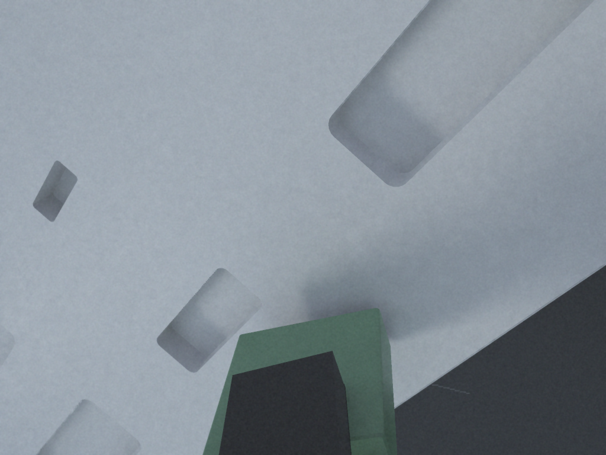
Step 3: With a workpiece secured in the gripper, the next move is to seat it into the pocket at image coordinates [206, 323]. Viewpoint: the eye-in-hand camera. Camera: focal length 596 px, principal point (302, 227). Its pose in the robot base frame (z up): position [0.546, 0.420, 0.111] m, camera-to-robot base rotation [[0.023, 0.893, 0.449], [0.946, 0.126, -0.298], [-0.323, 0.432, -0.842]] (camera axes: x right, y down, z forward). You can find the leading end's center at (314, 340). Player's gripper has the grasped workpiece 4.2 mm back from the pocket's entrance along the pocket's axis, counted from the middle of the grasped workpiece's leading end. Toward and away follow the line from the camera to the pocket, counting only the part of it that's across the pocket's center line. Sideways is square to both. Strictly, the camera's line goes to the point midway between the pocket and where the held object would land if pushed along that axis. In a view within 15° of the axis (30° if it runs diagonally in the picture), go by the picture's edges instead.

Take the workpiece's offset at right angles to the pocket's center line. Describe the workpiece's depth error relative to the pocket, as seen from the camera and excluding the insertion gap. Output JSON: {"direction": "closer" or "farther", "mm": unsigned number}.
{"direction": "closer", "mm": 16.0}
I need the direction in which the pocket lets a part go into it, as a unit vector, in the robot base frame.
[0.00, 0.00, -1.00]
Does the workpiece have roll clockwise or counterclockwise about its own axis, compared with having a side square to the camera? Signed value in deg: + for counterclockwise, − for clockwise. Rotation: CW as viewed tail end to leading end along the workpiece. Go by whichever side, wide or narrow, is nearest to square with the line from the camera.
22
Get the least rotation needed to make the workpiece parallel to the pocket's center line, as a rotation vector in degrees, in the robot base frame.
[14, 0, 0]
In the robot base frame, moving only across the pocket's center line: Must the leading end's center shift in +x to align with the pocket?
Yes
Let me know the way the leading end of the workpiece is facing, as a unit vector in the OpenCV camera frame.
[0.09, -0.44, 0.89]
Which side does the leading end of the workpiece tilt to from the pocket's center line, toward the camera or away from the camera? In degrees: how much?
Away, 7°
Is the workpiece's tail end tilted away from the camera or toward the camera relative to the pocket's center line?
Toward
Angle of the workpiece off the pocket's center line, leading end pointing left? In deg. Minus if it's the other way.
11
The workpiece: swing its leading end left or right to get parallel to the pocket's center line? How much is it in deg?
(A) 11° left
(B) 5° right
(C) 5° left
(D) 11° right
D
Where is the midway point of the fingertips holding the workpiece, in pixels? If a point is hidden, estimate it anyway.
(305, 421)
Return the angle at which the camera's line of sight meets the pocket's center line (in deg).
45°
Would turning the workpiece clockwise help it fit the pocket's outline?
No.
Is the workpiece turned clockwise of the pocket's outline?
Yes.
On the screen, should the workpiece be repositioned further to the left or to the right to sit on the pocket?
It should be repositioned further to the left.
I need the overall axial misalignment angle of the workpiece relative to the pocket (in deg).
14°
